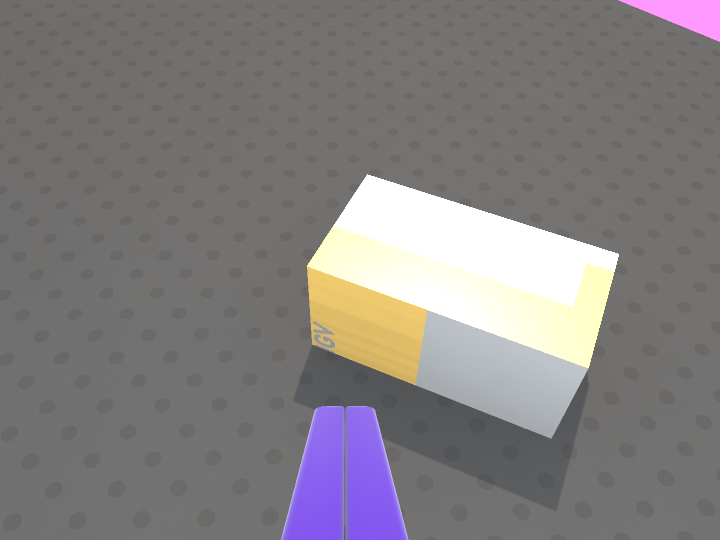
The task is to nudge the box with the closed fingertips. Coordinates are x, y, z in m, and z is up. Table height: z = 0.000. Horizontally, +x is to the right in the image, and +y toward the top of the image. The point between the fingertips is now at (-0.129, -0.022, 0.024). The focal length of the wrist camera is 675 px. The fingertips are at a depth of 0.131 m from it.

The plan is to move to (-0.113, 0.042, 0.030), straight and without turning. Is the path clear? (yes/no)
no
